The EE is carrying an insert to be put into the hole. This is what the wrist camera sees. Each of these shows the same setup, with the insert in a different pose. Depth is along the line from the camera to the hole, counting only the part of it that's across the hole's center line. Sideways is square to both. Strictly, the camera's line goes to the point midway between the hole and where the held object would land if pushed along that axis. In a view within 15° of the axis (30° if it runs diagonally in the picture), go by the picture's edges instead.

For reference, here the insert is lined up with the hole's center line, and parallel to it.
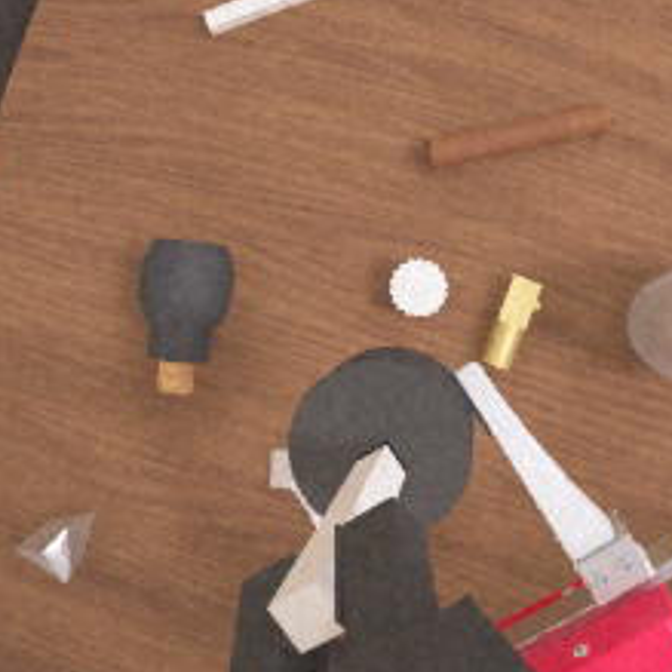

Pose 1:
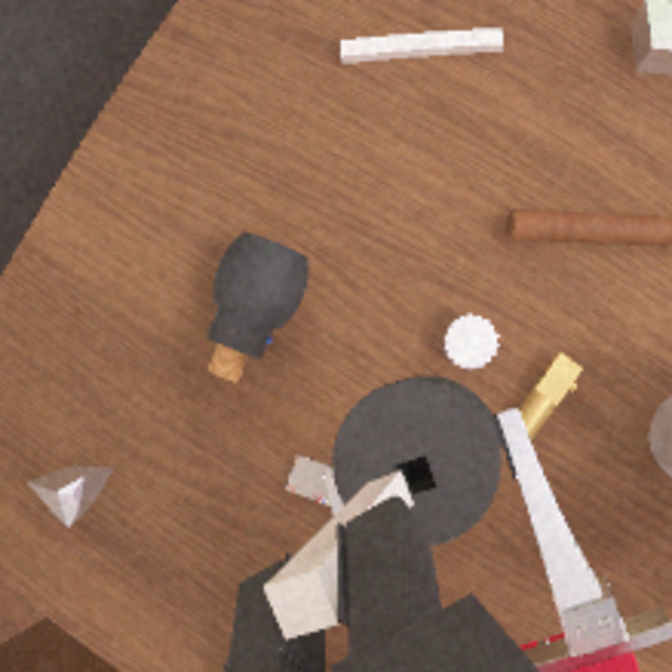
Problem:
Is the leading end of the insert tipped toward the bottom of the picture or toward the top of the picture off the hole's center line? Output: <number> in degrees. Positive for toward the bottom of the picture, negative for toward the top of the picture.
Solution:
-1
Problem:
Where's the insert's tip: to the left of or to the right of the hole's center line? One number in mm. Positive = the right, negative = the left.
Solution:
-4
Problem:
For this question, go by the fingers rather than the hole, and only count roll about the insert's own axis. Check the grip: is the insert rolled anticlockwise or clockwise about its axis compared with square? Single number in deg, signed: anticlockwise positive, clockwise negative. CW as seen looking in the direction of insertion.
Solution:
-11
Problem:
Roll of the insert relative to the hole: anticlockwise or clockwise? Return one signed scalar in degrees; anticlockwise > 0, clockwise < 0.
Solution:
3
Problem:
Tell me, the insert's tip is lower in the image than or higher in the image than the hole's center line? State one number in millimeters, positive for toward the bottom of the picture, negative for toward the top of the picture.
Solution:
1
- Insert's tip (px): [390, 493]
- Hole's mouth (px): [415, 476]
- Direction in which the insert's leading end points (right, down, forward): [0.25, -0.05, 0.97]

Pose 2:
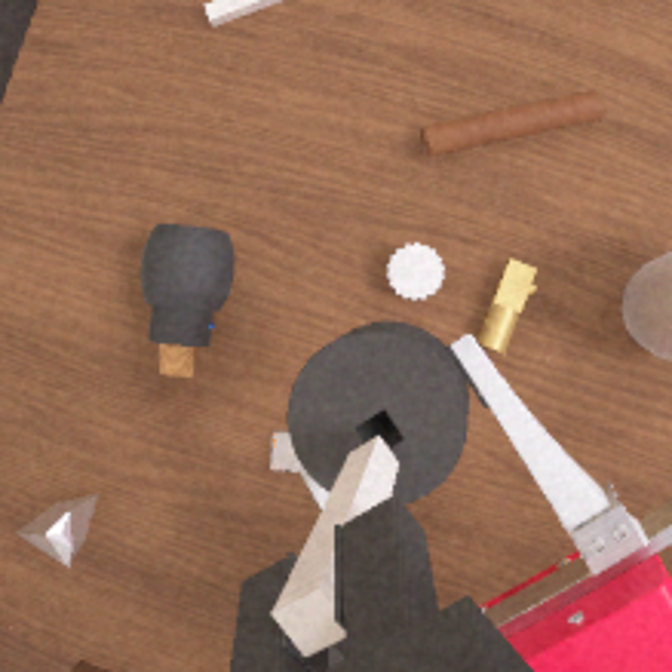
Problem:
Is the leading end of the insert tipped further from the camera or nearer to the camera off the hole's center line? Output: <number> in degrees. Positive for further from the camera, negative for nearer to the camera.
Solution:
-1
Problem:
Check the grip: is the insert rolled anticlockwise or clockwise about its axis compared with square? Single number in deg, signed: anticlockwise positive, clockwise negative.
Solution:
0
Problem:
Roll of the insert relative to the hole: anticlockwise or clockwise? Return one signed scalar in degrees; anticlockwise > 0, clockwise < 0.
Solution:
0
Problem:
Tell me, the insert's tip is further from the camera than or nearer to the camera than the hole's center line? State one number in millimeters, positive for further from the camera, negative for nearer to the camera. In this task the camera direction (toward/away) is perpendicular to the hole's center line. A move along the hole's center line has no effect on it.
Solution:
4
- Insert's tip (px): [374, 458]
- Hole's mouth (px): [379, 433]
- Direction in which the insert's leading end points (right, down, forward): [0.17, -0.20, 0.96]

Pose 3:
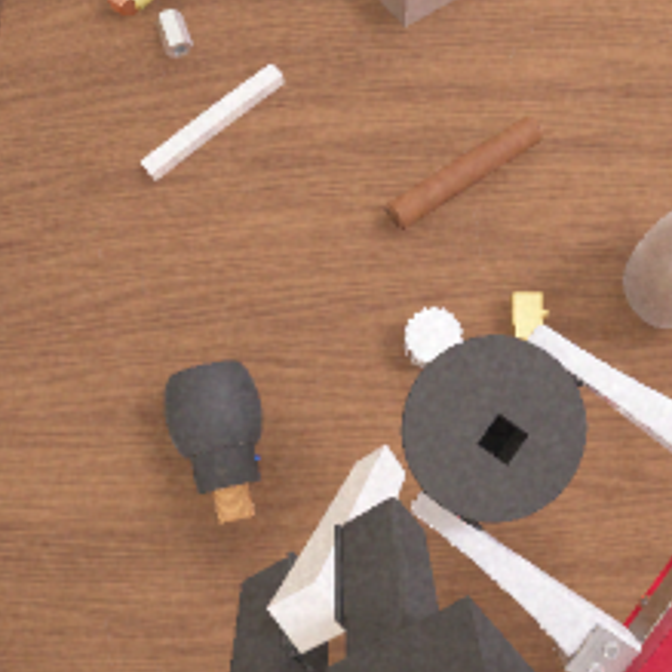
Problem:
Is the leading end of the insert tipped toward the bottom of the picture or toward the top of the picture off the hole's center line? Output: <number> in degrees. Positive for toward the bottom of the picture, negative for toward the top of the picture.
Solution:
-10
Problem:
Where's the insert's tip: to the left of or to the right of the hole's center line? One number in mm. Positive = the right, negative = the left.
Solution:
-33
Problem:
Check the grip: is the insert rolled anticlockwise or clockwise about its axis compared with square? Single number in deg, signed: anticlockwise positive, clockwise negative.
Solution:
0
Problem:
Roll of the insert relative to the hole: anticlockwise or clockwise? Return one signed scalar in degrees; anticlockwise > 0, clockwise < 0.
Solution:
-22
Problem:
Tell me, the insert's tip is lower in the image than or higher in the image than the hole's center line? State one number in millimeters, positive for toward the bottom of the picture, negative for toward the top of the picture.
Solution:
8
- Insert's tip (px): [380, 468]
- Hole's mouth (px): [503, 439]
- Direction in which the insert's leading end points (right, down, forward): [0.20, -0.16, 0.97]

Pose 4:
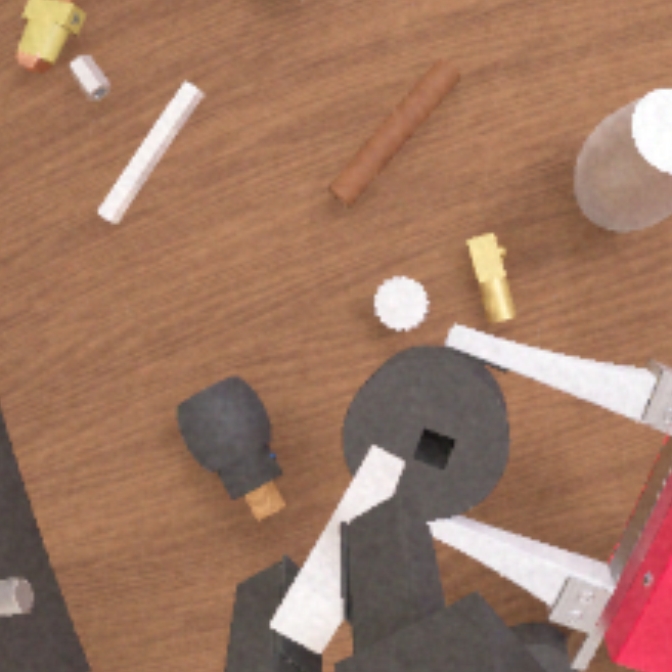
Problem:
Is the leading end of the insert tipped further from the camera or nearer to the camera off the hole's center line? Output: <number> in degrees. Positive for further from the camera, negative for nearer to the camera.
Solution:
1
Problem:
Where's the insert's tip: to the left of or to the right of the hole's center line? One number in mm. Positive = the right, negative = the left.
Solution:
-12
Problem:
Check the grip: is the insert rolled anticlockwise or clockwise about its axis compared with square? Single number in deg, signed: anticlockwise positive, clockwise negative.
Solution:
28
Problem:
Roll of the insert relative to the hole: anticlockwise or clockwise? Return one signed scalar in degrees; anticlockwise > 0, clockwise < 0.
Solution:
-8
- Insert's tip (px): [380, 468]
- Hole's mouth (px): [434, 449]
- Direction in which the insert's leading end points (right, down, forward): [0.20, -0.16, 0.97]

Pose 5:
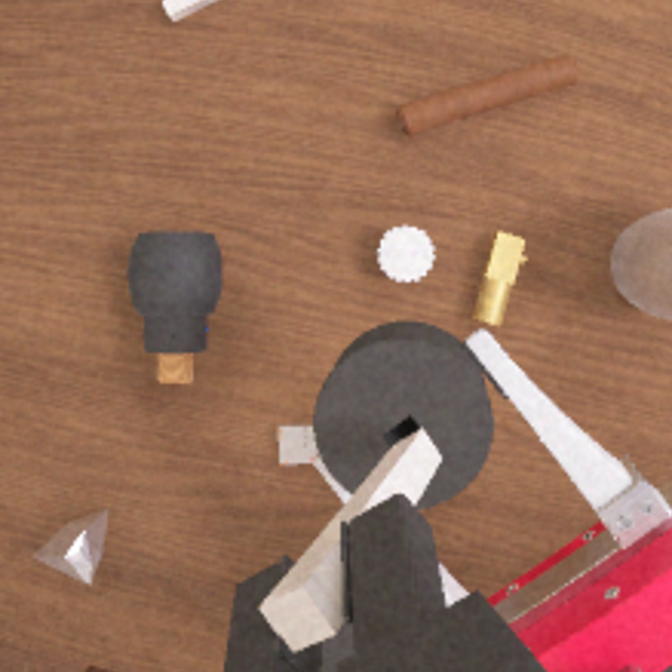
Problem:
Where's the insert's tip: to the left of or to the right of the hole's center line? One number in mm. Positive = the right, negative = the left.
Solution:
3
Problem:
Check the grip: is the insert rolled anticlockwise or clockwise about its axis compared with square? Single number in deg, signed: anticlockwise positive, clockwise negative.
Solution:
0
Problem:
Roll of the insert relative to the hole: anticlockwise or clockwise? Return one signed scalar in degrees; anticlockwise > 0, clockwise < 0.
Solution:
-5
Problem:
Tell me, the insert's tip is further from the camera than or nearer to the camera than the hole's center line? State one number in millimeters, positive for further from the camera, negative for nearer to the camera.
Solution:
-1
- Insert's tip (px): [417, 452]
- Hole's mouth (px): [407, 439]
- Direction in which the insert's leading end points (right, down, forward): [0.33, -0.22, 0.92]

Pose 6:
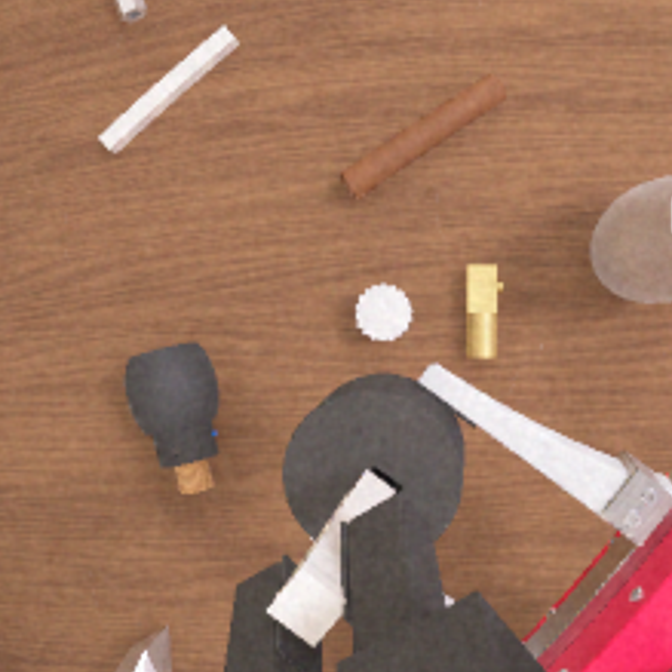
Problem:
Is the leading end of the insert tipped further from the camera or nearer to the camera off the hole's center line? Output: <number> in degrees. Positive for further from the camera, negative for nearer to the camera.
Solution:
6
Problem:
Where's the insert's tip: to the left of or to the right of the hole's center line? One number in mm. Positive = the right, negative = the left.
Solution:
-2
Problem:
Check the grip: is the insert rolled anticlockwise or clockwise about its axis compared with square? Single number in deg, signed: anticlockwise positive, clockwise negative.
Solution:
20
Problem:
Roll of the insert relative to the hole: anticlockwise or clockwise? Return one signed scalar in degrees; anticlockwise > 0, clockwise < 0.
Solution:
-2
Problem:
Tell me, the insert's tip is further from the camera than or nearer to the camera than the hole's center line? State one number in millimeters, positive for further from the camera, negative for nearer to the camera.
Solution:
0
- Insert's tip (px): [370, 493]
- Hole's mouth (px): [378, 490]
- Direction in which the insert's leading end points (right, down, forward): [0.17, -0.05, 0.98]

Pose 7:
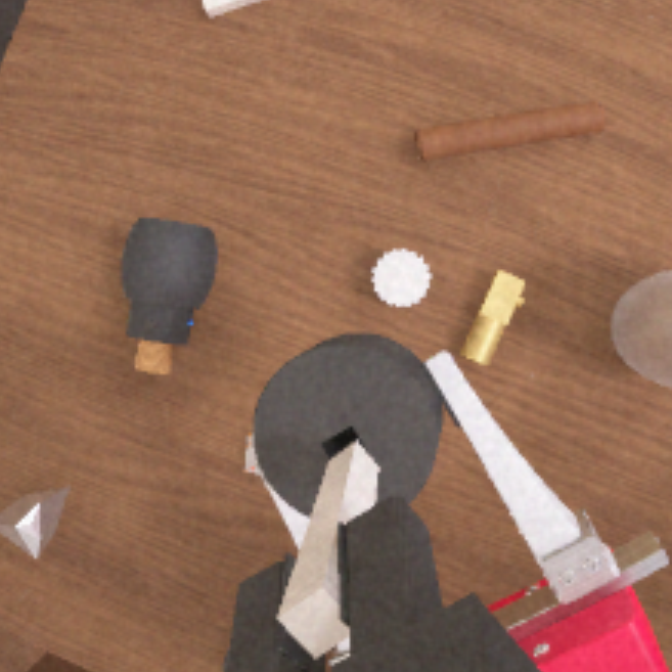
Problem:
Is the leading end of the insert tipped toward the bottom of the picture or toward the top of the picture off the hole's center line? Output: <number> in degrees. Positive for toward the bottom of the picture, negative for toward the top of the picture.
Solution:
-1
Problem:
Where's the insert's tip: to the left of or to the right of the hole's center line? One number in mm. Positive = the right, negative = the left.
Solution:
2
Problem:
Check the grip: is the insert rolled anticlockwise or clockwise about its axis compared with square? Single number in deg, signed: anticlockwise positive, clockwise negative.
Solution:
5
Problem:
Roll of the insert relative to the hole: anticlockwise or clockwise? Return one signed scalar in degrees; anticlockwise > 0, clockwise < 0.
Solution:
8
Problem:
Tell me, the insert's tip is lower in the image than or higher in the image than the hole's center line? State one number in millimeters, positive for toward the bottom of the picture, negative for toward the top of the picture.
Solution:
3
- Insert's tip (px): [353, 464]
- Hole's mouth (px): [345, 450]
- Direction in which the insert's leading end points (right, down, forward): [0.10, -0.18, 0.98]
